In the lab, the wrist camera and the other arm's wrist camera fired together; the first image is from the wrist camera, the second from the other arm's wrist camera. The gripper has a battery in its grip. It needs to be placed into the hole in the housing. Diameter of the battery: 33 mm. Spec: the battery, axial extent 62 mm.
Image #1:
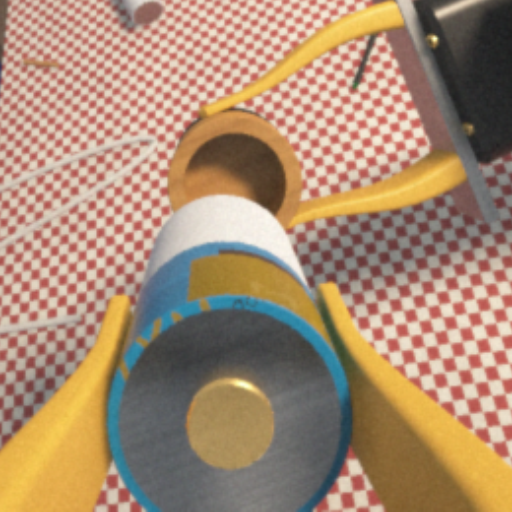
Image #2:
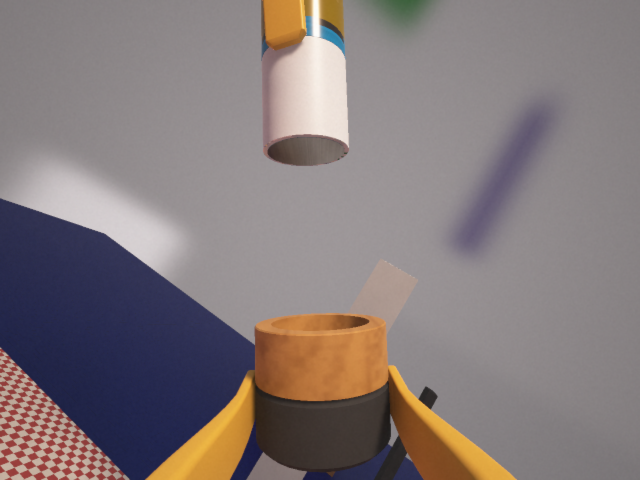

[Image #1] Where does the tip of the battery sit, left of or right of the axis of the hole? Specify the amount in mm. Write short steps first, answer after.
Tip at x=221, y=267, hole at x=234, y=184
Gap along the axis ≈ 63.0 mm
Pushed straight in, it lands at x=218, y=202
Its miss has a component of 16.6 px left
Scale that way ≈ 3.05 px/mm
Offset = 16.6 / 3.05 = 5.4 mm
Answer: Left, 5.4 mm

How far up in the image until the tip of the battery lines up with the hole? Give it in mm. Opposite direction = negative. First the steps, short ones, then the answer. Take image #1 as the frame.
Tip at x=221, y=267, hole at x=234, y=184
Gap along the axis ≈ 63.0 mm
Pushed straight in, it lands at x=218, y=202
Its miss has a component of 18.3 px down in the image
Scale that way ≈ 3.07 px/mm
Offset = 18.3 / 3.07 = 6.0 mm
Answer: 6.0
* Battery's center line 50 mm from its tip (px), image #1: x=227, y=378
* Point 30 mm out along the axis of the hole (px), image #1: x=239, y=206
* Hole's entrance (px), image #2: x=320, y=321
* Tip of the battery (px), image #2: x=306, y=153
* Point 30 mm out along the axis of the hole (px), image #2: x=317, y=235
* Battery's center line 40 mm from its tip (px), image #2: x=303, y=55
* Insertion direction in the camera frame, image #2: [0.03, 1.00, -0.09]
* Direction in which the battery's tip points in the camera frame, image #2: [0.03, 1.00, -0.09]
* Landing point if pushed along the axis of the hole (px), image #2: x=310, y=318
